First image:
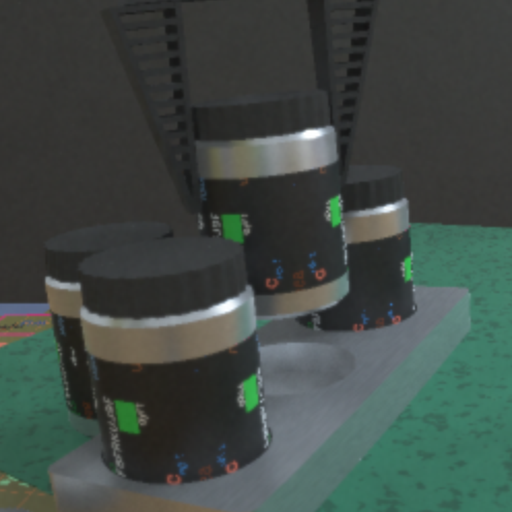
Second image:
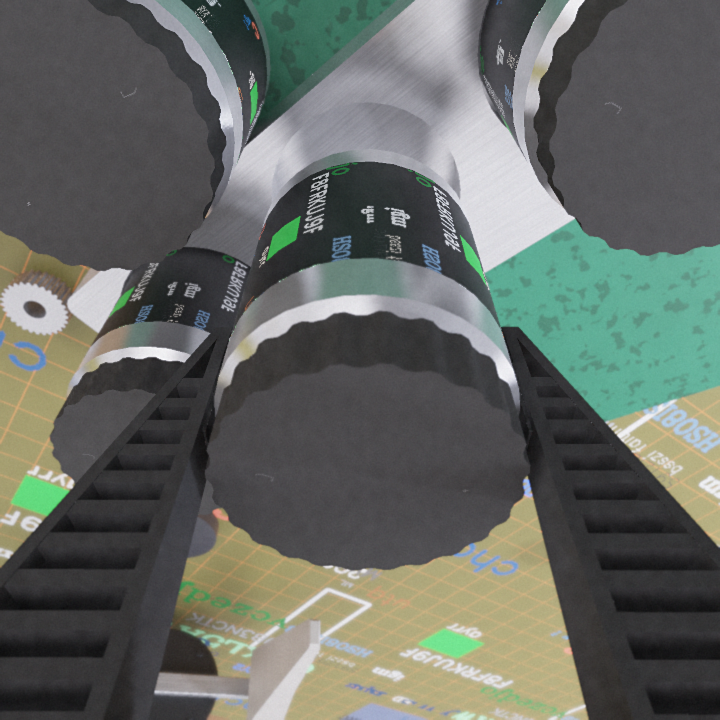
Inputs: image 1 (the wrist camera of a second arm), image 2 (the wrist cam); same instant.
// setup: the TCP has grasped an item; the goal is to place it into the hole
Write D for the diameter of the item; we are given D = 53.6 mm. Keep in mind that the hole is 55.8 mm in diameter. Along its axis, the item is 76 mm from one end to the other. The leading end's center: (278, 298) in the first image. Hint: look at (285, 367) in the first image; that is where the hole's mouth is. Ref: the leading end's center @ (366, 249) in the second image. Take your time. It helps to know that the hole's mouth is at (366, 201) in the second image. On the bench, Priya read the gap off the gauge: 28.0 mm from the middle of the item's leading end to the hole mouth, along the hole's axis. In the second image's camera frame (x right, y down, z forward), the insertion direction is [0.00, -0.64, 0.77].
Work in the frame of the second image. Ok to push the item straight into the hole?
Yes. It's lined up and straight, so slide it straight in.
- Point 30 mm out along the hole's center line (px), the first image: (277, 293)
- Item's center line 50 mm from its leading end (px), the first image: (264, 168)
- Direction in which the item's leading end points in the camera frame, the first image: [0.10, 0.98, 0.18]
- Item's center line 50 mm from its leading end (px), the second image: (366, 377)
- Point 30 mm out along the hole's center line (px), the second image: (366, 251)
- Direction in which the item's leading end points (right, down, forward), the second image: [0.01, -0.64, 0.77]
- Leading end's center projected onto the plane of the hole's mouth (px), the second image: (365, 203)
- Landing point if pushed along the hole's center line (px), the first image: (285, 367)
